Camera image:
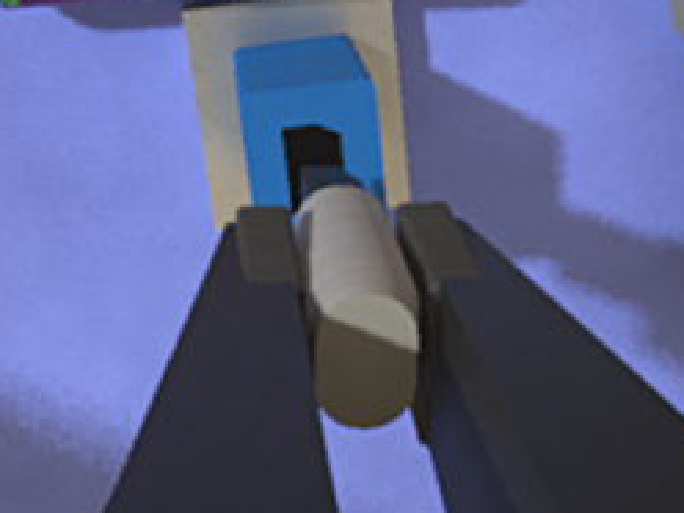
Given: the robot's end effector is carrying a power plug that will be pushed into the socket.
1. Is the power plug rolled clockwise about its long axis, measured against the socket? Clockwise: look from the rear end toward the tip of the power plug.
yes
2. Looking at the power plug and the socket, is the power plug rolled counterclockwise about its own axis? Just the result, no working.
no
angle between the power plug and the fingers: 6.8°
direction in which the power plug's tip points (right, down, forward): [0.05, -0.25, 0.97]
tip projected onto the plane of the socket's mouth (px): (324, 187)
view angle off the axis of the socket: 20.1°
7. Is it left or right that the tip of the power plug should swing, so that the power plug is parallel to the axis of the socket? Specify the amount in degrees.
0.6° left
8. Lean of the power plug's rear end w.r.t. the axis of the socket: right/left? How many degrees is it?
0.6° left
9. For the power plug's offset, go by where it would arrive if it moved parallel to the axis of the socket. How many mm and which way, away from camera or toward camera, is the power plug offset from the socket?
3.4 mm away from the camera.
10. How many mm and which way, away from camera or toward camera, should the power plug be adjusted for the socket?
3.4 mm toward the camera.
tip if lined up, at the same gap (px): (322, 193)
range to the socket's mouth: 17.7 cm
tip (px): (332, 213)
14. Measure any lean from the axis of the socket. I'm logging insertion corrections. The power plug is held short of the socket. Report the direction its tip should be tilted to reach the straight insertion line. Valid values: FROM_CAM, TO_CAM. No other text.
TO_CAM
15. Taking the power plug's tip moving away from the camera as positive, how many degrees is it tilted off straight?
6.7°
